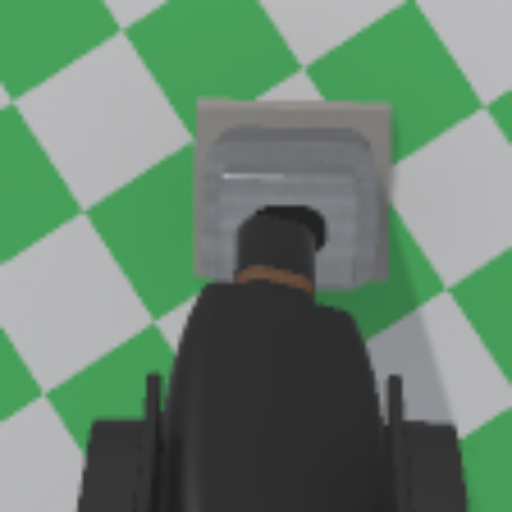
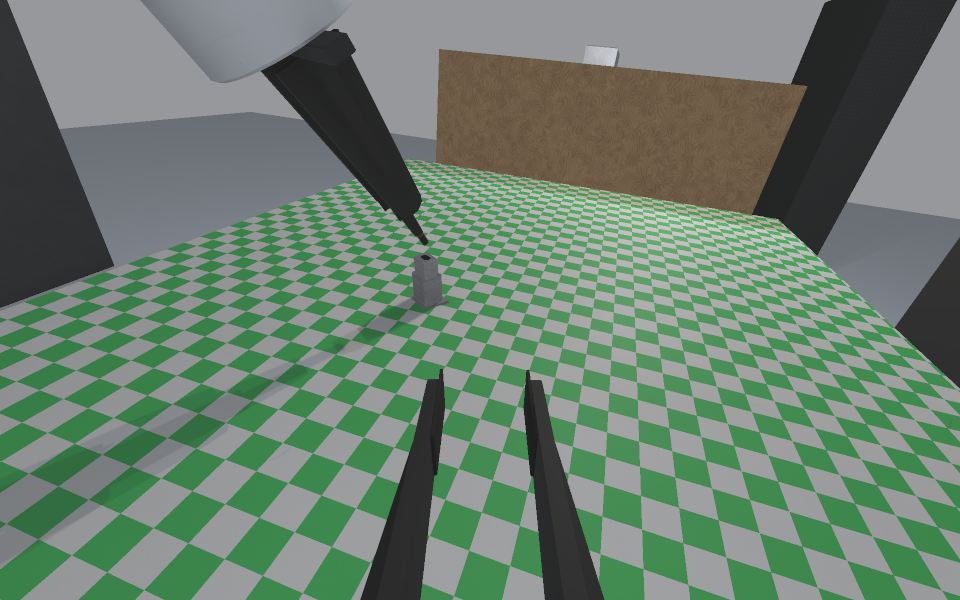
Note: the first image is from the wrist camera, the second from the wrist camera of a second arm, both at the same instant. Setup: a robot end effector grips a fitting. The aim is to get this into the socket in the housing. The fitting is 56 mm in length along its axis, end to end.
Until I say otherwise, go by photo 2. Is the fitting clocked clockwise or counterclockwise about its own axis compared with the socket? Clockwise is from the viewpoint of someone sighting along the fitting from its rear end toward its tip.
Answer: Clockwise

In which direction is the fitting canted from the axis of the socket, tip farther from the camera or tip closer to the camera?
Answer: Farther

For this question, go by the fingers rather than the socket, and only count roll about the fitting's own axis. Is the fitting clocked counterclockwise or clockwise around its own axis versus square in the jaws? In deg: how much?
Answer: Clockwise, 16°

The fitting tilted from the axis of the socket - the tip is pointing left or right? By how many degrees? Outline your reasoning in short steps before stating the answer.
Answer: Tip at (425, 241)
10 mm back along its center line: (417, 230)
If it were straight, that would be at (424, 226)
The difference has a component of 7.1 px left
At about 1.72 px/mm, that's 7.1 / 1.72 = 4.1 mm
Its rear end leans asin(4.1 / 10) = 24° that way, so its tip points right
So: Right, 24°

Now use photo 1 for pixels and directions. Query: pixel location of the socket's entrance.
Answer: (287, 231)

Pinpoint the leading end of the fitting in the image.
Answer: (275, 237)

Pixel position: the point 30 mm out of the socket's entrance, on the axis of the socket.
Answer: (280, 285)

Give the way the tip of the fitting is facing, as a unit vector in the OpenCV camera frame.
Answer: [0.01, -0.52, 0.85]

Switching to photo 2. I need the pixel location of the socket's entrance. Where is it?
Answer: (425, 257)

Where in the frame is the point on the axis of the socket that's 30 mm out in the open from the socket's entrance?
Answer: (422, 210)

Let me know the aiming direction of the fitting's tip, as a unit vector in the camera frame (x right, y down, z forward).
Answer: [0.35, 0.56, 0.75]

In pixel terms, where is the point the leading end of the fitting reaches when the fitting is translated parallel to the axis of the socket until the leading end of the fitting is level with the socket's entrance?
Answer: (425, 256)

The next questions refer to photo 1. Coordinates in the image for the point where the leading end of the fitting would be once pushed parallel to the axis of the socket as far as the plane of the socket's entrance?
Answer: (277, 221)
